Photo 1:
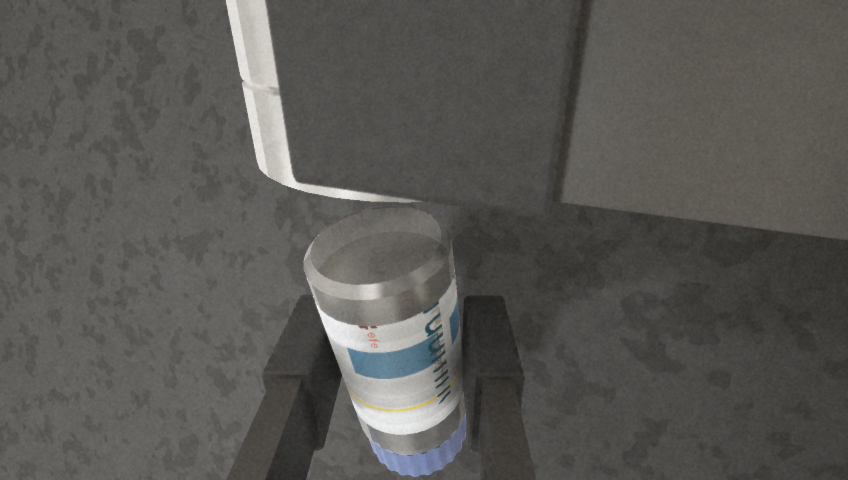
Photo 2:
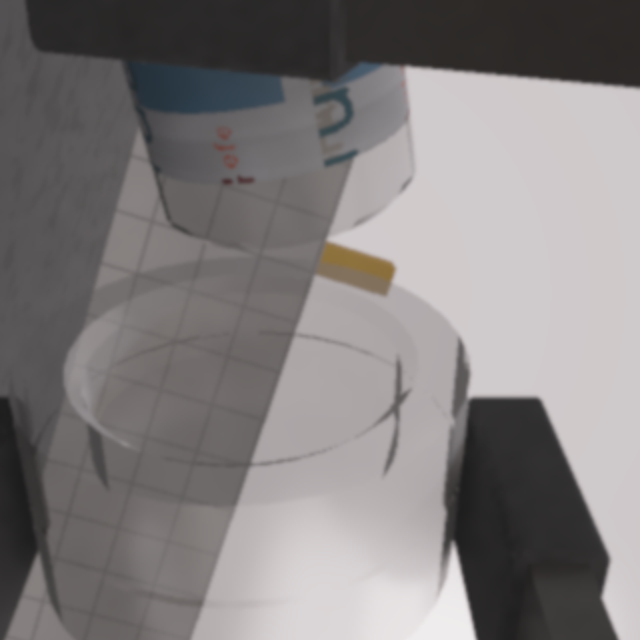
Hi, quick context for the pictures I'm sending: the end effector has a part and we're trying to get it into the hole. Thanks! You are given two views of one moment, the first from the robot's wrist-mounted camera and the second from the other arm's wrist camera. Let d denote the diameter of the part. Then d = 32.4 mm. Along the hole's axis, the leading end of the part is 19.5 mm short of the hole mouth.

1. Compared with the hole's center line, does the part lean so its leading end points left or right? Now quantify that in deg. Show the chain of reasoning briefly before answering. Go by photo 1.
Leading end at (375, 240)
50 mm back along its center line: (408, 381)
If it were straight, that would be at (386, 404)
The difference has a component of 21.9 px right
At about 3.62 px/mm, that's 21.9 / 3.62 = 6.0 mm
Its rear end leans asin(6.0 / 50) = 7° that way, so its leading end points left
Answer: left, 7°
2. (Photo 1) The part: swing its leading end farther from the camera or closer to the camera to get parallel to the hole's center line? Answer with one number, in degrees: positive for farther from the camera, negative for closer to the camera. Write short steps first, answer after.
Leading end at (375, 240)
50 mm back along its center line: (408, 381)
If it were straight, that would be at (386, 404)
The difference has a component of 19.0 px farther from the camera
At about 2.82 px/mm, that's 19.0 / 2.82 = 6.7 mm
Its rear end leans asin(6.7 / 50) = 8° that way, so its leading end points closer to the camera
Answer: +8
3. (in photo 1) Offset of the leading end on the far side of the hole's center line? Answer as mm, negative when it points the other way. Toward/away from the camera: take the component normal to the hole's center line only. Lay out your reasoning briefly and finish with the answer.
Photo 1: leading end at (375, 240), hole at (413, 145)
Photo 2: leading end at (291, 196), hole at (243, 352)
Let g be the gap along the axis, d the offset away from photo 1's camera, and s the offset to the right in photo 1
s ≈ -8.5 mm
In photo 1 it looks 19.7 mm out along the axis: 0.97 g - 0.26 d - 0.01 s = 19.7
In photo 2 it looks 7.0 mm across the axis (right is positive): -0.86 d - 0.51 s = 7.0
Solving: g = 19.4 mm, d = -3.1 mm
Answer: -3.1
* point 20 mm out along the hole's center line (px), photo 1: (414, 234)
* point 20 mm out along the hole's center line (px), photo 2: (237, 210)
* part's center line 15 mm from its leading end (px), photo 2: (268, 81)
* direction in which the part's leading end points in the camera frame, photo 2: [0.17, 0.85, 0.50]
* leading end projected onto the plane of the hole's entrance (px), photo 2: (292, 328)
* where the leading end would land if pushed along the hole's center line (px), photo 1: (370, 151)
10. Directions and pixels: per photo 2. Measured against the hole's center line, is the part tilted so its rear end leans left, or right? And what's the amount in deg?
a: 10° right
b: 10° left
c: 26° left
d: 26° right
b
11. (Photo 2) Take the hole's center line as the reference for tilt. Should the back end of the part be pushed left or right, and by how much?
Right, 10°
